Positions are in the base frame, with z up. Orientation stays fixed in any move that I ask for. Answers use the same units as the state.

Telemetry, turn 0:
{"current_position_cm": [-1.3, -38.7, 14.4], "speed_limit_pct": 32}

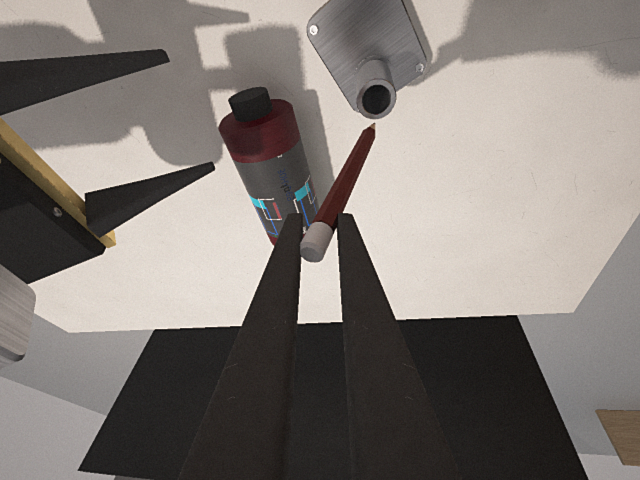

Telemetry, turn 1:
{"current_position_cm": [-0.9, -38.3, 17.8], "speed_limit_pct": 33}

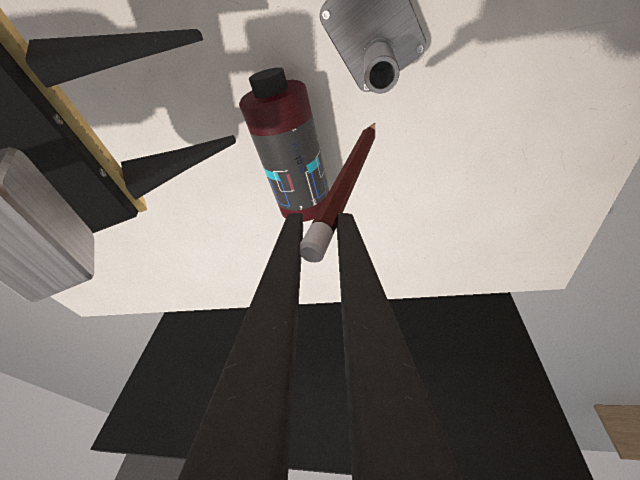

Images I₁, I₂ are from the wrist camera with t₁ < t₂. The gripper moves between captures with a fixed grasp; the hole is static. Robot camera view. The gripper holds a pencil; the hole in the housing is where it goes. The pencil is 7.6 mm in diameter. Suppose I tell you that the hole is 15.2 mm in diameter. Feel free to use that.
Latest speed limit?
33%
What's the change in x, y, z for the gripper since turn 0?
[0.4, 0.4, 3.4]
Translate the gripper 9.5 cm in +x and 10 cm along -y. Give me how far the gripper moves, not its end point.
[9.5, -10.0, 0.0]
